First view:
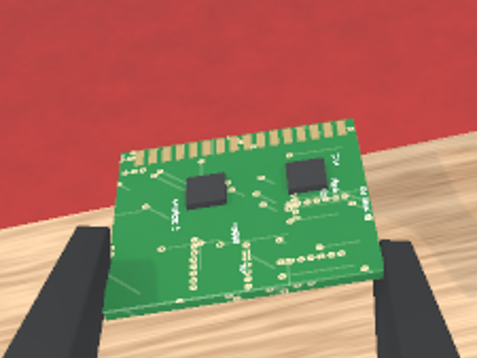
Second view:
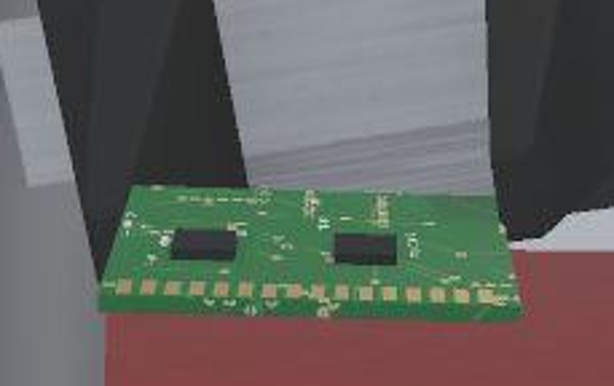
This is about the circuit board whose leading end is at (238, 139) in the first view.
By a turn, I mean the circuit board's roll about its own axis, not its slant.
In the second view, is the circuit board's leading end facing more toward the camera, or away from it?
toward
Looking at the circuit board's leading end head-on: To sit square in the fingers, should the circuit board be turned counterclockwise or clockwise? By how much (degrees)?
counterclockwise, 11°
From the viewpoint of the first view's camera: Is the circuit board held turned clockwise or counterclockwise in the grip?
counterclockwise
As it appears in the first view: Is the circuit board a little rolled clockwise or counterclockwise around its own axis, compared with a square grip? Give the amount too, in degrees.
counterclockwise, 11°
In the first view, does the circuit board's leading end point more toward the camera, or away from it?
away
